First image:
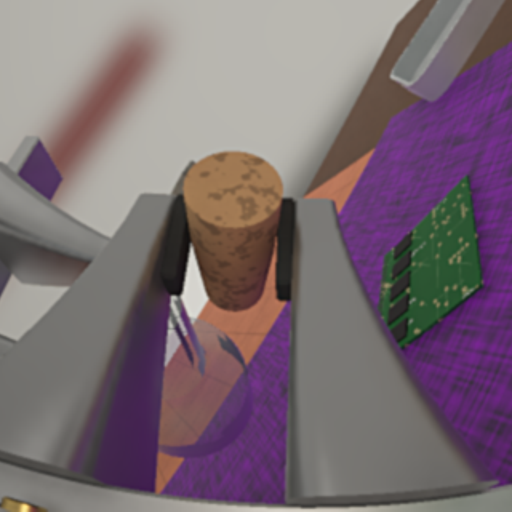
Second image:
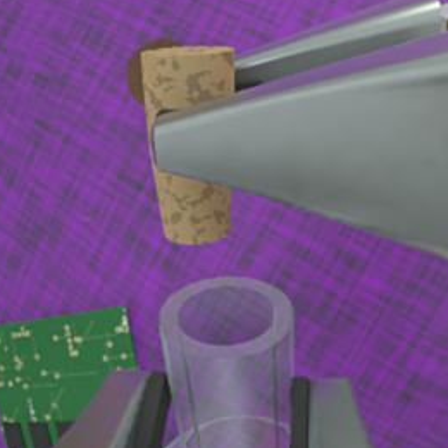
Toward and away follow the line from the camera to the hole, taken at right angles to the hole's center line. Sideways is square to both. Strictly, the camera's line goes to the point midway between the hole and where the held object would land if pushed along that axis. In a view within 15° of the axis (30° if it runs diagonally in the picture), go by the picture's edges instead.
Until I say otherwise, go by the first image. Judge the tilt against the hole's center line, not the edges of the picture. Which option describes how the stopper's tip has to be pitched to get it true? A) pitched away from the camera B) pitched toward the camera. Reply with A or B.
B
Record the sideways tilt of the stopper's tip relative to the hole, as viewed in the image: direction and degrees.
Left, 5°
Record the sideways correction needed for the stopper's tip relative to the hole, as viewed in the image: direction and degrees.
Right, 5°
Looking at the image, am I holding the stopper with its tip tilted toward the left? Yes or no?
Yes
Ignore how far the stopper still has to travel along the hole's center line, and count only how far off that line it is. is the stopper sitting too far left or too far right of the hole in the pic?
too far right
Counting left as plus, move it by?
19.4 mm
